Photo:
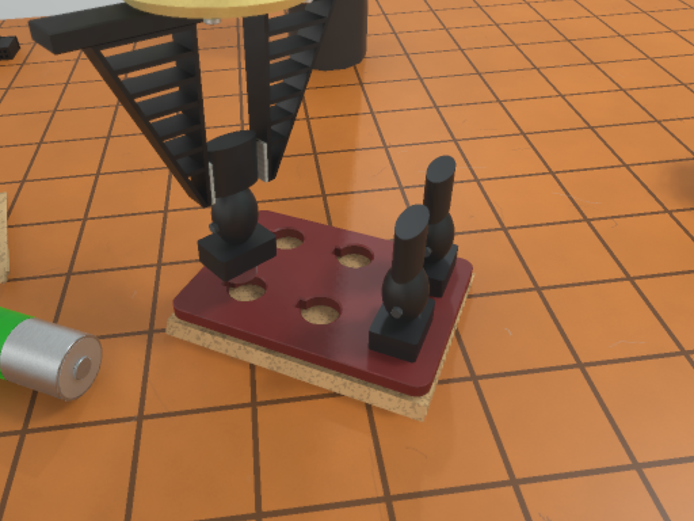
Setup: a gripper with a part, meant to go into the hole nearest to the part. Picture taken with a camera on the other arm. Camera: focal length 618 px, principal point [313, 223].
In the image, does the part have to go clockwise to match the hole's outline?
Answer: No.
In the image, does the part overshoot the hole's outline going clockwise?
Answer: Yes.
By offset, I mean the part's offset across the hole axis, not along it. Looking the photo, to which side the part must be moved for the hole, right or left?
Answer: Right
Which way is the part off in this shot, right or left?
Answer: It's off to the left.
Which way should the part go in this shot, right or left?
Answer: It should go right.
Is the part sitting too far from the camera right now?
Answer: No
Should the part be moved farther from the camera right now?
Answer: Yes
